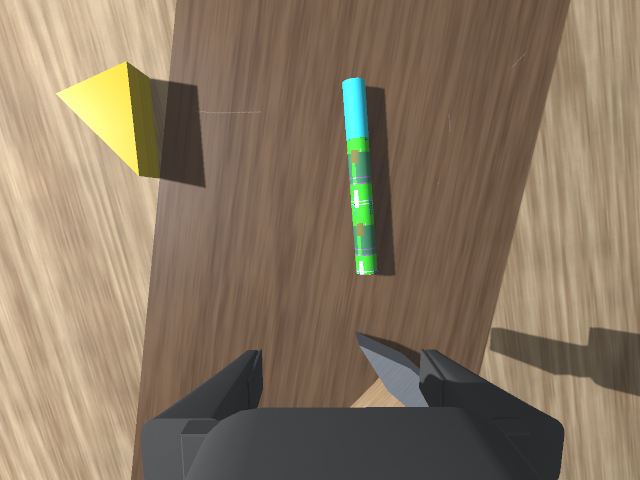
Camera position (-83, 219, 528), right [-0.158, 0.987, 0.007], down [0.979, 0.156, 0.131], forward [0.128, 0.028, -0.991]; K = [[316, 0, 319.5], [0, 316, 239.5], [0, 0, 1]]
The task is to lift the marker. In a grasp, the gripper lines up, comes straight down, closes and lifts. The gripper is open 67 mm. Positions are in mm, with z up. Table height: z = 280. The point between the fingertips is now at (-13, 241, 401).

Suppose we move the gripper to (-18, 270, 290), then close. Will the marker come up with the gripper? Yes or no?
No

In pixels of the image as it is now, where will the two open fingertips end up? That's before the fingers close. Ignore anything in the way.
(325, 291) and (411, 291)

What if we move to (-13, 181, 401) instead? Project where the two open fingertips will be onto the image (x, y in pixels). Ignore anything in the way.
(121, 348) and (281, 348)

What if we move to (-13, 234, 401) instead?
(247, 366) and (404, 366)

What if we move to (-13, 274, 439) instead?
(348, 450) and (564, 449)

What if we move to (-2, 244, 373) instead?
(275, 361) and (404, 360)

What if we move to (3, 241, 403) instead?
(257, 405) and (413, 405)

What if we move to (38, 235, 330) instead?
(261, 381) and (361, 381)

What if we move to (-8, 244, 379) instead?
(274, 356) and (408, 355)
